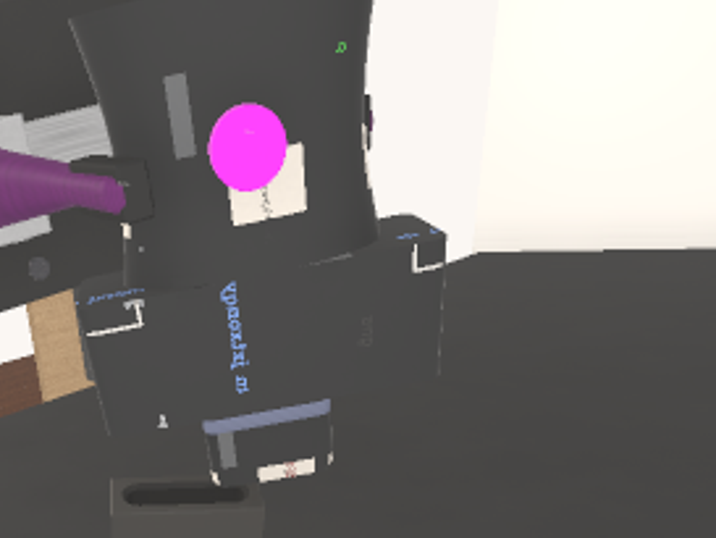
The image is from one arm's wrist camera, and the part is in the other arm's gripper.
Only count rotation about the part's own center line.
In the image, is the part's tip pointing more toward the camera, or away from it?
away
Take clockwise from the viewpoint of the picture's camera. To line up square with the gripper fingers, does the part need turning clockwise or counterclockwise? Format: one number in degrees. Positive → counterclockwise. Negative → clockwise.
25
